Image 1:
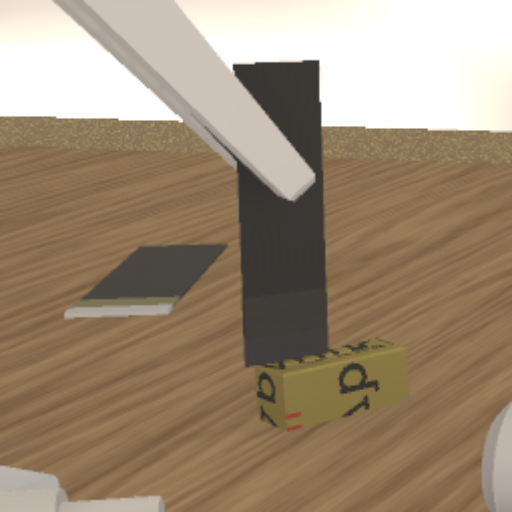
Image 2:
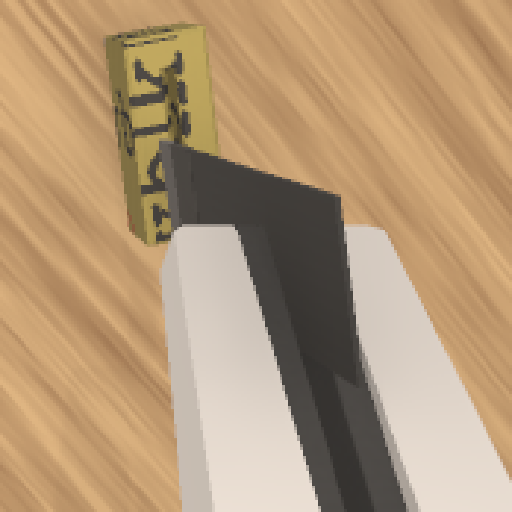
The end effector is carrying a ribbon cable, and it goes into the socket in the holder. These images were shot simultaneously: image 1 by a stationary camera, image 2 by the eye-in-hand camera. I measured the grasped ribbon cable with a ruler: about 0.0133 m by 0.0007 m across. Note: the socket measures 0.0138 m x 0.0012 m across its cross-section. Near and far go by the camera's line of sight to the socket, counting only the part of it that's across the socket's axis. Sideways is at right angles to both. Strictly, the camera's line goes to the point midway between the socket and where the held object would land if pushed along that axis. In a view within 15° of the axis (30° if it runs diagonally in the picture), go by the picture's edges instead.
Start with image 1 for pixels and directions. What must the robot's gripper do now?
Tilt the ribbon cable's back end 2.5° left, pivoting on its tip. Shift the ribbon cable 6.3 mm right and 1.9 mm away from the camera. Then guide it straight in.
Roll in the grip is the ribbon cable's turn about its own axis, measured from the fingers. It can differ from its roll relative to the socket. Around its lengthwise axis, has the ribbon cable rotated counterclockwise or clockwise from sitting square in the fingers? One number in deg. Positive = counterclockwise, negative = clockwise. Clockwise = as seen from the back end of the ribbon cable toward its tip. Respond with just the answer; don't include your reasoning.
11.4
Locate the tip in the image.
(287,359)
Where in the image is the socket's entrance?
(331,355)
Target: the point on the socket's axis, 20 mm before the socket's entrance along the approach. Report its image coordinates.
(321,223)
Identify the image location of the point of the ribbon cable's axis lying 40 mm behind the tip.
(277,86)
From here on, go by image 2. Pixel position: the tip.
(171,205)
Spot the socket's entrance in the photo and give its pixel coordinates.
(177,139)
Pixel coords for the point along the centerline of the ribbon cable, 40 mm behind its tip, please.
(329,283)
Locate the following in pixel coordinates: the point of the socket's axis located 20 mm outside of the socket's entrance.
(243,170)
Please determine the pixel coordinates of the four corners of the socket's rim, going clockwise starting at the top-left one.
(162,70), (175,67), (191,206), (179,208)
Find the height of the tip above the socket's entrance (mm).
0.4 mm
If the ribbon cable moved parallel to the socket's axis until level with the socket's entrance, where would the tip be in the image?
(170,204)
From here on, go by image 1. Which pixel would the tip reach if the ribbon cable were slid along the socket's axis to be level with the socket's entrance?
(287,362)
